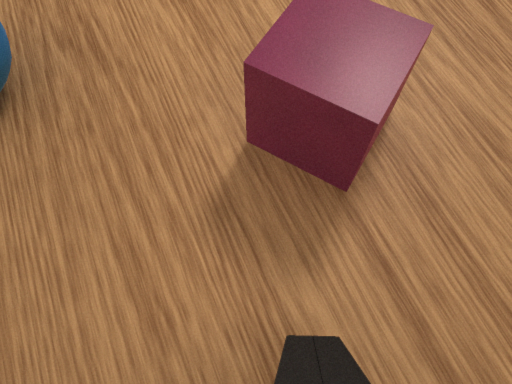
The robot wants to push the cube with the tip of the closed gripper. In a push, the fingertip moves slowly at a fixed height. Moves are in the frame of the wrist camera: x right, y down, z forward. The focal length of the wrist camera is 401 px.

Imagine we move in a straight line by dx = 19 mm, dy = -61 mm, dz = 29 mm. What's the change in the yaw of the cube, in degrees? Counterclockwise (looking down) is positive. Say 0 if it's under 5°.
12
